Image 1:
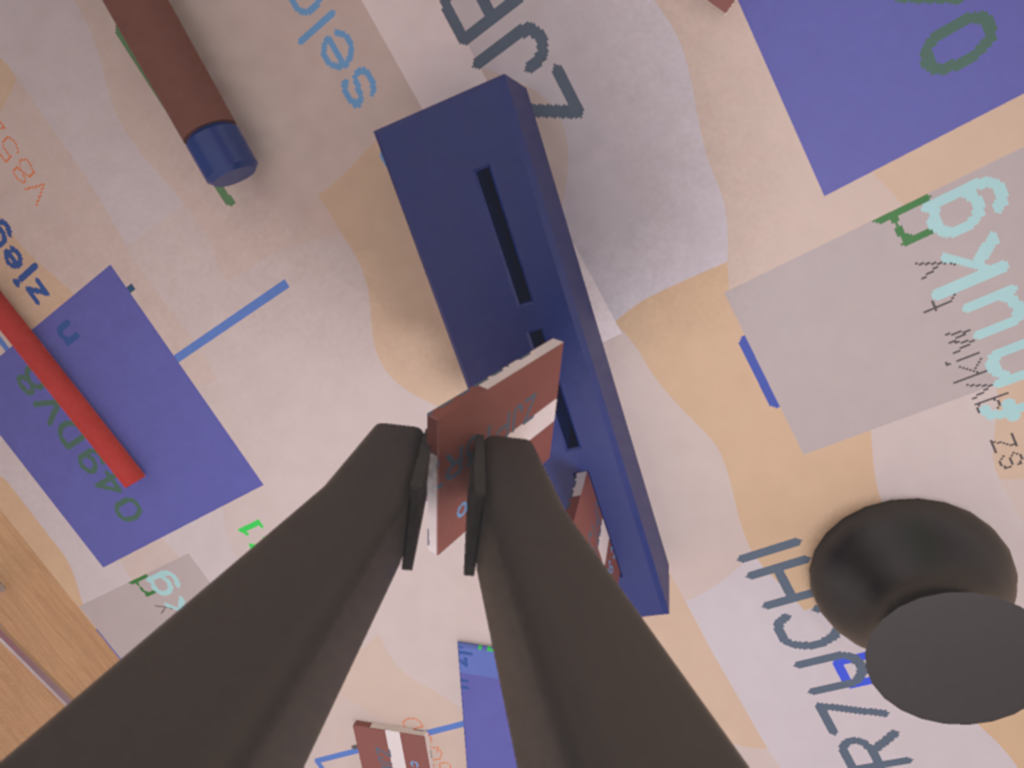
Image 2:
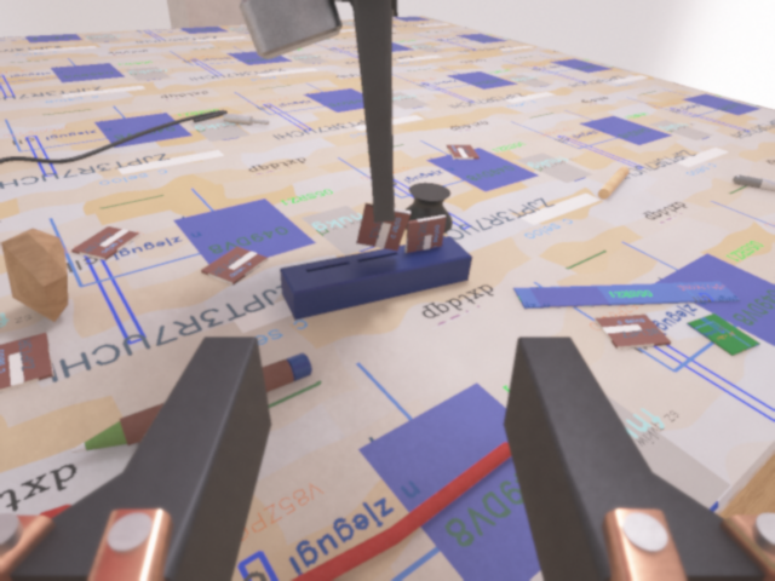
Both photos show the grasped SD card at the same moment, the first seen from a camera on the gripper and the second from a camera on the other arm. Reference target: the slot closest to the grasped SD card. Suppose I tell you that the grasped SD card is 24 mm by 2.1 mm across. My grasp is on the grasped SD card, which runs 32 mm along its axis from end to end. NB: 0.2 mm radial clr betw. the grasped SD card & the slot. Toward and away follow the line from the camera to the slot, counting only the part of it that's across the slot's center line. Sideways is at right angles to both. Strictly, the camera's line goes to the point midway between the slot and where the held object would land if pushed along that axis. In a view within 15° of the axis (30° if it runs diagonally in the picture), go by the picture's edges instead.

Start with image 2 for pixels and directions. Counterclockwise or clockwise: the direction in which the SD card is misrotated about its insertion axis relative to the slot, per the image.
clockwise
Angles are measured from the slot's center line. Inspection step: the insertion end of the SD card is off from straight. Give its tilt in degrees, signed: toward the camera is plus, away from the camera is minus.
-20°
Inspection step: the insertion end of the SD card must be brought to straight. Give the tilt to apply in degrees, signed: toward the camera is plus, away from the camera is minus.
20°
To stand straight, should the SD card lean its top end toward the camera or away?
away
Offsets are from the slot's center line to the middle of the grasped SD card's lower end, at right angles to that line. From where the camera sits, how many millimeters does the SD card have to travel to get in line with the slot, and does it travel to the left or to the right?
0.8 mm, to the right
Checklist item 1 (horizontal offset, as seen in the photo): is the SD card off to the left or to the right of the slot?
Left
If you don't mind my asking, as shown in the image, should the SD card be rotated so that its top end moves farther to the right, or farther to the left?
Its top end should move 8° farther to the left.
